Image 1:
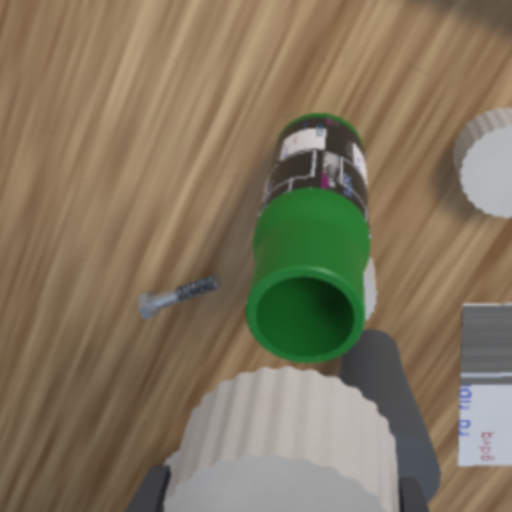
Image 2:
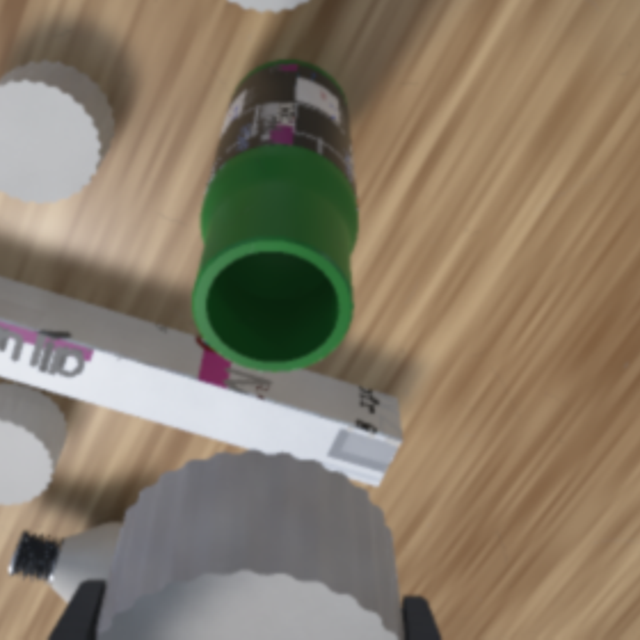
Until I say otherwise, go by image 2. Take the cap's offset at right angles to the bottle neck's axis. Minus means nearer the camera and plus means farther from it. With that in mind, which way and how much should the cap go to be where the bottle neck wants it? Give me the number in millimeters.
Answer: -7 mm
